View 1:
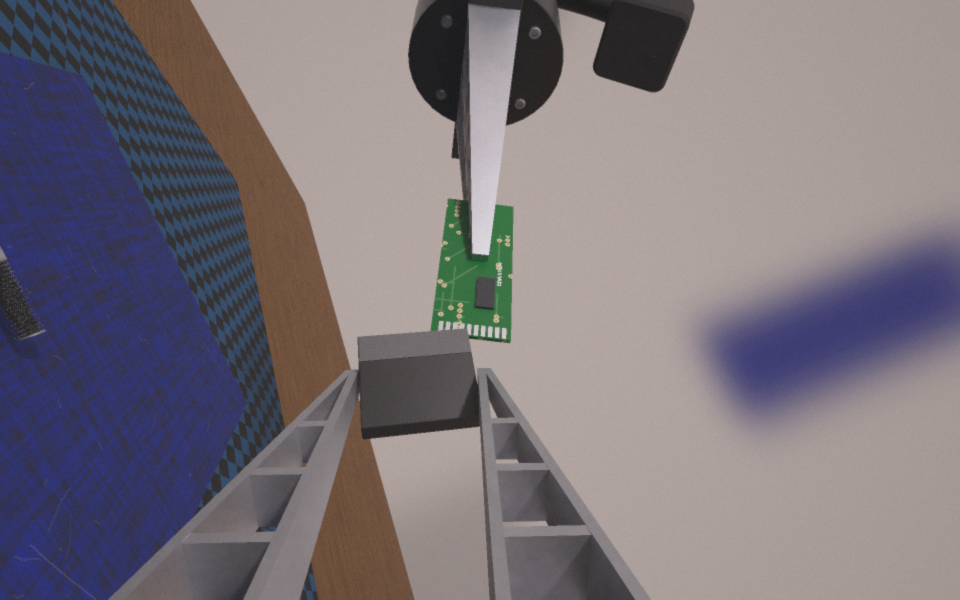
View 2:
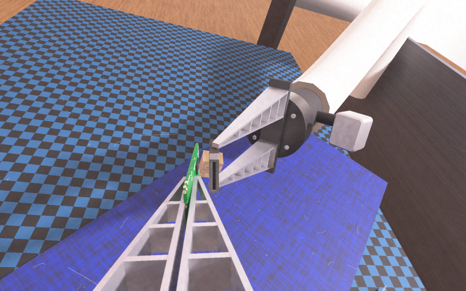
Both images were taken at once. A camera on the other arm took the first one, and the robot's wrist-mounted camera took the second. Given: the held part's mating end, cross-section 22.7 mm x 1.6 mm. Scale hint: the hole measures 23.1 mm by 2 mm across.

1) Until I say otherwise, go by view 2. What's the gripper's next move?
Tilt the held part's tail end 2° right and 12° away from the camera, pivoting on its tip. Shift the held part 10.6 mm right and 16.2 mm away from the camera. Then guide it straight in.
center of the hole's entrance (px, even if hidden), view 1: (413, 339)
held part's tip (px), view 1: (470, 337)
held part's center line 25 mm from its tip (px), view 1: (475, 270)
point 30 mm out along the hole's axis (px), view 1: (403, 250)
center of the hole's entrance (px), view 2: (214, 176)
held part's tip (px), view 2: (197, 160)
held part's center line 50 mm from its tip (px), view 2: (187, 205)
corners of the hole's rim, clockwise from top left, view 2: (212, 162), (215, 162), (215, 190), (212, 190)
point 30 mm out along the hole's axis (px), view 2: (214, 210)
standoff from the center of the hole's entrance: 5.1 mm
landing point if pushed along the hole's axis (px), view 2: (198, 155)
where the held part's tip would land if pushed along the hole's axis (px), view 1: (473, 353)
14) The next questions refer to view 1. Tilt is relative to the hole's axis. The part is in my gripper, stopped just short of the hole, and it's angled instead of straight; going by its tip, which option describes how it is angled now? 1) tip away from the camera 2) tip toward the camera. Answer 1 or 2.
2
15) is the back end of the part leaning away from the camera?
yes
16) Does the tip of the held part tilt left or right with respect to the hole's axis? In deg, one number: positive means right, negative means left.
-12
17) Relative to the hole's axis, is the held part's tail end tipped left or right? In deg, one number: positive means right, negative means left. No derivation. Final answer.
12
